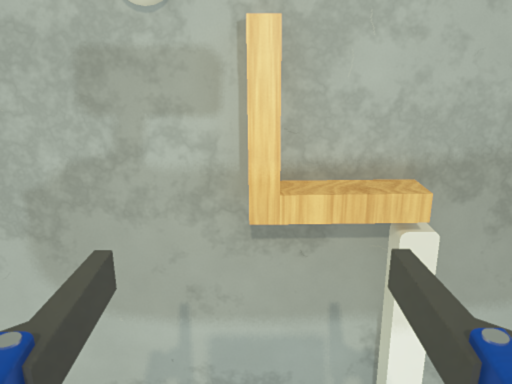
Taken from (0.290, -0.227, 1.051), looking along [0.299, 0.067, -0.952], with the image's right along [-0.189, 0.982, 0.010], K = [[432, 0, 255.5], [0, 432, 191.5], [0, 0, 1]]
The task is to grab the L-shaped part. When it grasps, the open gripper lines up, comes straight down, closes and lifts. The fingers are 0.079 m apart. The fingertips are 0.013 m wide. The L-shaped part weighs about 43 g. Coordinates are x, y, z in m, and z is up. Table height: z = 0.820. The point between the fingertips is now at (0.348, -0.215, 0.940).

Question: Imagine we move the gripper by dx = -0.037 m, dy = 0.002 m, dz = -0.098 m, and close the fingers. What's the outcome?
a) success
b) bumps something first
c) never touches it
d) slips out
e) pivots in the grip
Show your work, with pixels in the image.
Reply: Open fingertips: (187, 105) and (351, 104)
Their height above the table: 0.021 m
Way in: clear.
The fingers overlap it by 0.005 m from their tips.
Width at the pads: 0.015 m
Once gripped, the pads press on it head-on.
Weight: about 43 g
Center of mass: (302, 157), 0.034 m horizontally from the middle of where it's gripped
The pads can hold that.
Answer: a

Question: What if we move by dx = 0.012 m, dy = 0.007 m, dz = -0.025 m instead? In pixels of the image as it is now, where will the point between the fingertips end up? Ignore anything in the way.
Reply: (265, 269)

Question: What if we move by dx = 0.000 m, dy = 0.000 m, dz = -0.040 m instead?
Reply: (252, 219)

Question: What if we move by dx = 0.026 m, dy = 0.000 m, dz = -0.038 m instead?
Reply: (239, 282)

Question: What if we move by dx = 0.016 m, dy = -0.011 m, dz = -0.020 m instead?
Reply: (210, 279)
